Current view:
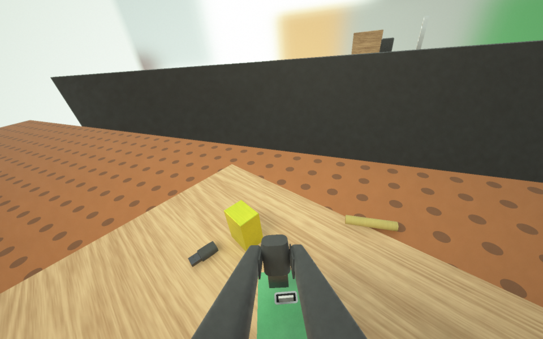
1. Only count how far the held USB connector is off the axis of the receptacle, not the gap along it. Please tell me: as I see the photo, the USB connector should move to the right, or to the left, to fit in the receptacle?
To the right
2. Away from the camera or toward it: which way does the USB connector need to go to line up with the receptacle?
toward
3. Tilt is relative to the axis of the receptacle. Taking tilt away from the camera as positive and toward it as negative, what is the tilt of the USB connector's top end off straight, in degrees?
+15°
